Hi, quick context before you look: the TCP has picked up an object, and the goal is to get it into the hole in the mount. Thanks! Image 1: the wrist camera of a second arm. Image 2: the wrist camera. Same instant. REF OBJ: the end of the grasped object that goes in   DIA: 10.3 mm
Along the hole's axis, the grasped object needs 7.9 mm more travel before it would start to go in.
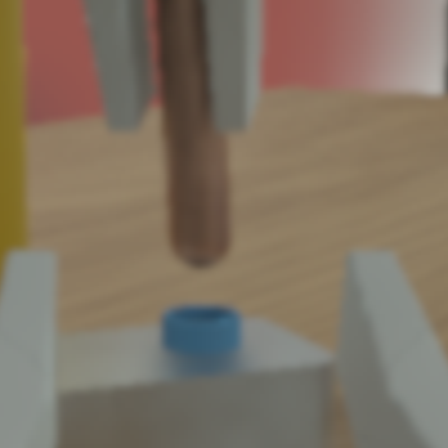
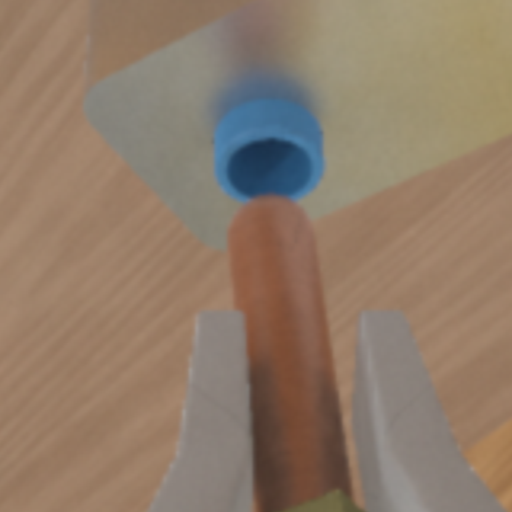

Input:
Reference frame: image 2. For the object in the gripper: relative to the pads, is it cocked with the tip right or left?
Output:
left
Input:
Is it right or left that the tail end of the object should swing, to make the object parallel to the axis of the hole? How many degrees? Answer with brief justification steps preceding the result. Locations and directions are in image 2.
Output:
Tip at (266, 206)
30 mm back along its center line: (293, 415)
If it were straight, that would be at (275, 410)
The difference has a component of 17.7 px right
At about 9.42 px/mm, that's 17.7 / 9.42 = 1.9 mm
Its tail end leans asin(1.9 / 30) = 4° that way, so its tip points left
=> left, 4°
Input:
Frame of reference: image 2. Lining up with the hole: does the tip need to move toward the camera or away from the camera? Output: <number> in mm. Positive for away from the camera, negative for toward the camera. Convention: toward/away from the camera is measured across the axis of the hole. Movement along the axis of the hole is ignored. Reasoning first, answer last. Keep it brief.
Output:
Image 2: tip at (266, 206), hole at (269, 170)
Image 1: tip at (202, 267), hole at (201, 312)
Let g be the gap along the axis, d the offset away from image 2's camera, and s the offset to the right in image 2
s ≈ -0.5 mm
In image 2 it looks 4.2 mm out along the axis: 0.7 g + 0.71 d = 4.2
In image 1 it looks 7.3 mm out along the axis: 0.97 g + 0.22 d + 0.03 s = 7.3
Solving: g = 8.0 mm, d = -2.0 mm
=> 2.0
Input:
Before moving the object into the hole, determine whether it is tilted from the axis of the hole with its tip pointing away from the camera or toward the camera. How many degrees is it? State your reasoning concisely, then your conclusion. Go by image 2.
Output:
If it were straight, the object would be seen about 46° from end-on
It's seen about 48° from end-on
Its tail end leans 48 - 46 = 2° away from the camera, so its tip points toward the camera
=> toward, 2°
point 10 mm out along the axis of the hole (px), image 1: (201, 253)
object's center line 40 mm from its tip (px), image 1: (187, 15)
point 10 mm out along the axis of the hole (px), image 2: (271, 230)
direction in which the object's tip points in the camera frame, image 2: [-0.06, -0.82, 0.57]
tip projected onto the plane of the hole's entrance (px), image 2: (264, 159)
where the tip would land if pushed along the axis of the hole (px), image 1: (202, 315)
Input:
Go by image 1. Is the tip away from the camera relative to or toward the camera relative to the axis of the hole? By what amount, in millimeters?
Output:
toward, 1.9 mm
